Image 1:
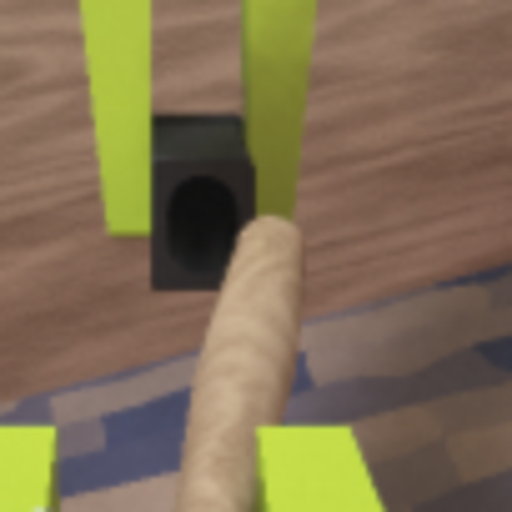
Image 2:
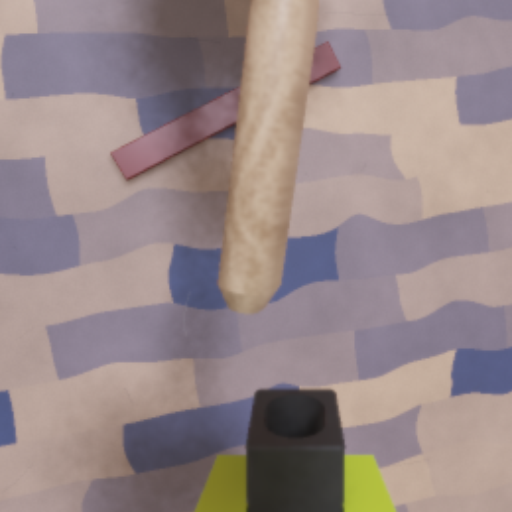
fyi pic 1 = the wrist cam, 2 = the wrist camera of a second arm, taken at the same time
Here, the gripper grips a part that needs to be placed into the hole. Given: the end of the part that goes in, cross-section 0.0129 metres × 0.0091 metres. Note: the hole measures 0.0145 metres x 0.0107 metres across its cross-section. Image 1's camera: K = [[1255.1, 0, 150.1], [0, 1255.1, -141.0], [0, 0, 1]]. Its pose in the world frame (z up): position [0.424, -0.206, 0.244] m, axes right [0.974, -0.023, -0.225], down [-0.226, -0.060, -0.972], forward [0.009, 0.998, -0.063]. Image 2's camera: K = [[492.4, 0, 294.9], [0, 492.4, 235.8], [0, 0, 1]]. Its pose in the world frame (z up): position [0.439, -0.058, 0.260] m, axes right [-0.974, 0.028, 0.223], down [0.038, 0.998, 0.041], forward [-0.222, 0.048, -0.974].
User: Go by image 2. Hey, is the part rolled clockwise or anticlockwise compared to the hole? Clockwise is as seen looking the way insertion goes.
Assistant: Clockwise
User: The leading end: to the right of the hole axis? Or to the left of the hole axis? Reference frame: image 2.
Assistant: Left
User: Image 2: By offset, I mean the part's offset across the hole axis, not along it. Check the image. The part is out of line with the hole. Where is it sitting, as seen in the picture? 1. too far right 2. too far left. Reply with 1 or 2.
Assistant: 2
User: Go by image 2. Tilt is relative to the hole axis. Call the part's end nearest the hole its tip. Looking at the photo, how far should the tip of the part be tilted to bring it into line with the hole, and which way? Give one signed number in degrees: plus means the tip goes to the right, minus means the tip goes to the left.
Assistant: 8°
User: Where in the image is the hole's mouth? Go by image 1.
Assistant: [202, 224]
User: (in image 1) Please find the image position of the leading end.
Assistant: [268, 258]
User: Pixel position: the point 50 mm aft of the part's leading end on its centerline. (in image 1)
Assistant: [241, 390]
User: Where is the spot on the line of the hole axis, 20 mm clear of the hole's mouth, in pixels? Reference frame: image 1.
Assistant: [207, 259]
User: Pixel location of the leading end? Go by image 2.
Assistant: [247, 306]
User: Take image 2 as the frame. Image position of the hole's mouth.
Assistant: [295, 414]
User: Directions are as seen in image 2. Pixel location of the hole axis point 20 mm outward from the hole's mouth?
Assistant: [295, 304]
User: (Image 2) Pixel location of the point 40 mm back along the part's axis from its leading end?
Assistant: [279, 59]
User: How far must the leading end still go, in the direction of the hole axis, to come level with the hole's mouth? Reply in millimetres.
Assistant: 20 mm
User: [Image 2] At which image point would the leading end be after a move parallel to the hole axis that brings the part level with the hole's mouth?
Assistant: [249, 414]
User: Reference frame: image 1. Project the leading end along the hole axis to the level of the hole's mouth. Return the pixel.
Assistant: [256, 224]
